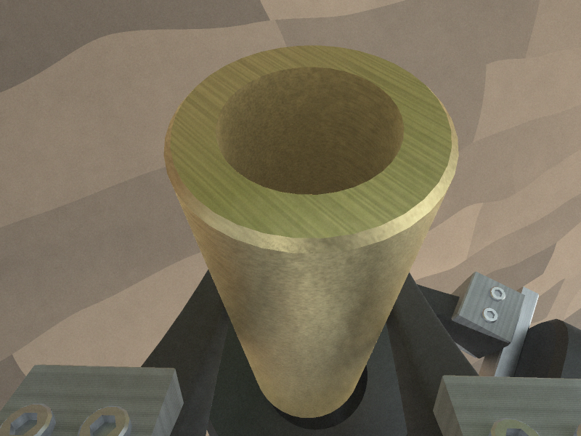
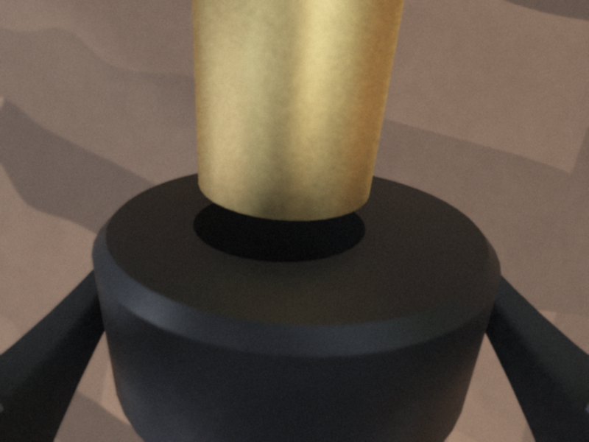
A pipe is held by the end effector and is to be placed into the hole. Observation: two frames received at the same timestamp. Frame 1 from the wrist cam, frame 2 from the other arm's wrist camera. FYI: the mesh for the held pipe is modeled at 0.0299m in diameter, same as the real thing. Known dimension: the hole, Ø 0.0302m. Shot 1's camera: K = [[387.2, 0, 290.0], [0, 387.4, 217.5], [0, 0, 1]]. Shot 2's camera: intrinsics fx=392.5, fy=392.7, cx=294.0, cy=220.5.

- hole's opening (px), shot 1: (314, 370)
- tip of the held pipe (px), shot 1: (306, 358)
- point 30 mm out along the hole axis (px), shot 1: (307, 336)
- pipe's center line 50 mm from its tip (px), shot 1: (307, 277)
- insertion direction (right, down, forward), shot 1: [0.10, 0.58, 0.81]
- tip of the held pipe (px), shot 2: (284, 182)
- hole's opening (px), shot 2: (280, 220)
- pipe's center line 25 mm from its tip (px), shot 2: (296, 25)
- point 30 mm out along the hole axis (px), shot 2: (286, 34)
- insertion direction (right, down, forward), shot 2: [-0.05, 0.92, 0.40]
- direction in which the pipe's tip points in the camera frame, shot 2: [-0.08, 0.89, 0.45]
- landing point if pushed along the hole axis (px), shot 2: (283, 215)
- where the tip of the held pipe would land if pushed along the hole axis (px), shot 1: (308, 364)
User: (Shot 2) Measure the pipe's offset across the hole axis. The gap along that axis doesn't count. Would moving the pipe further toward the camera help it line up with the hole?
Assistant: Yes
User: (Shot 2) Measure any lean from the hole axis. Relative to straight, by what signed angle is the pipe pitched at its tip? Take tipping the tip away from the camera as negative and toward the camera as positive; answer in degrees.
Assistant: -4°
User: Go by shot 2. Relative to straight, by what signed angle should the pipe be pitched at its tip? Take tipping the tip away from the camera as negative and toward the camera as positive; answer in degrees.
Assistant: +4°
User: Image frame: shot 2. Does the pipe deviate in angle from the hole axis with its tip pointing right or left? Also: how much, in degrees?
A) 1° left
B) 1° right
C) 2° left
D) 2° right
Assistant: C
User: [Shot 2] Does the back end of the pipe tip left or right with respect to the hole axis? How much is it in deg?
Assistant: right, 2°
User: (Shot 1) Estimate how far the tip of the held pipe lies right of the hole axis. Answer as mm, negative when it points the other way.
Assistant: -1.8
